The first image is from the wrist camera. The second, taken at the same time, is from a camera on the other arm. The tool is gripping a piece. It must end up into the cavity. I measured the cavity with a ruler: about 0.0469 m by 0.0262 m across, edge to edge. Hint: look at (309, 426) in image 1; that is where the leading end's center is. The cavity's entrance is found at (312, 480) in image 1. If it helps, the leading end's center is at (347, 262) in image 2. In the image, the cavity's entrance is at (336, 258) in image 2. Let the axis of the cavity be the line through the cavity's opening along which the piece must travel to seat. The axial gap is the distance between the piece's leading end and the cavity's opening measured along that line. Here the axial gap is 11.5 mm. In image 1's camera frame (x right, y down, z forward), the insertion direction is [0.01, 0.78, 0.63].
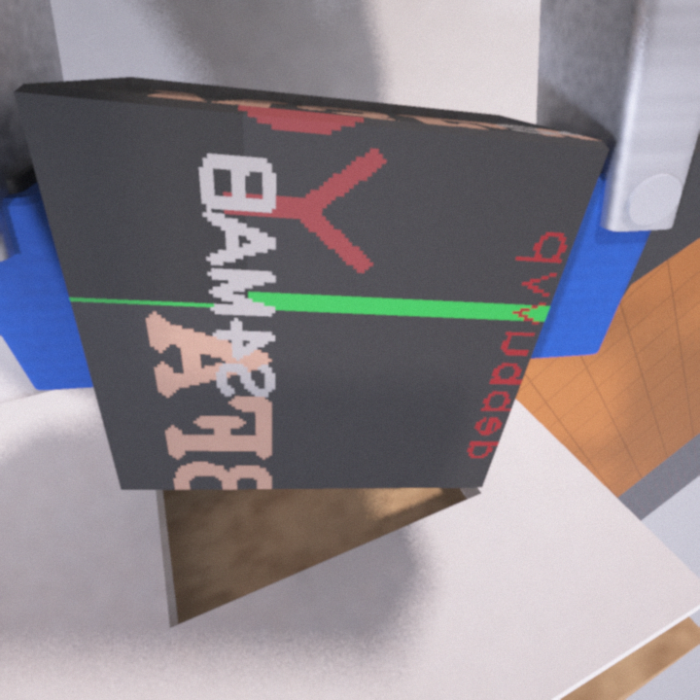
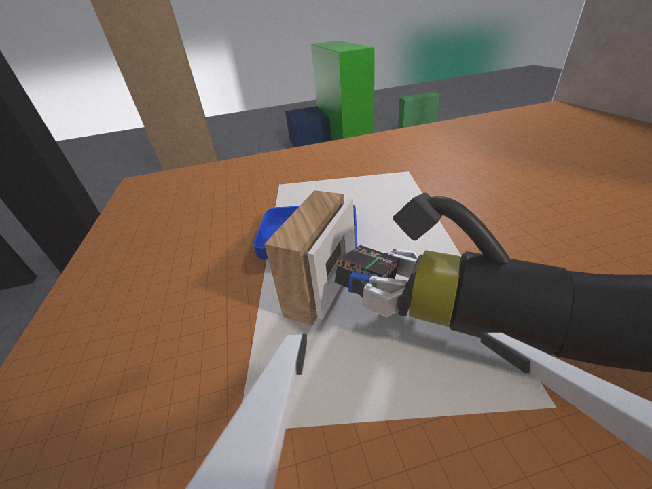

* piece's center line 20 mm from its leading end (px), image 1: (316, 304)
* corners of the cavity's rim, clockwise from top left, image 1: (153, 467), (401, 387), (481, 493), (169, 628)
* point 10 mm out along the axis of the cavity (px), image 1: (307, 439)
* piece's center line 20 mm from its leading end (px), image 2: (366, 269)
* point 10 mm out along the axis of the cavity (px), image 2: (346, 260)
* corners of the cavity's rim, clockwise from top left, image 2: (344, 234), (345, 254), (327, 285), (325, 263)
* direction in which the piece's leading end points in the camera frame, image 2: [-0.84, -0.31, 0.44]
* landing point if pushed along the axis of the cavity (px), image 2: (336, 260)
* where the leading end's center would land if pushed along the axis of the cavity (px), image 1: (314, 473)
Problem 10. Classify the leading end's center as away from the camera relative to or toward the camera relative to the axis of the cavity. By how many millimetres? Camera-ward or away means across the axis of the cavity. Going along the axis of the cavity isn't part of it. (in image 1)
1 mm away
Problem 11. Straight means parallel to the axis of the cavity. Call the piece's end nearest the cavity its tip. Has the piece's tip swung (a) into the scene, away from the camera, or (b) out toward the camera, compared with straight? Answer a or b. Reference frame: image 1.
b
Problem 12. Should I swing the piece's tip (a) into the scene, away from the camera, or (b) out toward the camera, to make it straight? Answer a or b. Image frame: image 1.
a
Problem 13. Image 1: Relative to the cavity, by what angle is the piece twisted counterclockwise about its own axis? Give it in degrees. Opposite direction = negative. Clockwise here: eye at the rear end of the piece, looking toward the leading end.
-18.7
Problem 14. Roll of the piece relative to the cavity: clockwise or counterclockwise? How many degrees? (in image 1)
18.7° clockwise
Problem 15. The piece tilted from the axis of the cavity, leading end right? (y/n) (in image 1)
no
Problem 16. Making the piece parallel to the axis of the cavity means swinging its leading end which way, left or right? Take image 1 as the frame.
right
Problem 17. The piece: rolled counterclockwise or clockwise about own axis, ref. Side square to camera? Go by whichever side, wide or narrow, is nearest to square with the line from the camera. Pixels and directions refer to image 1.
counterclockwise
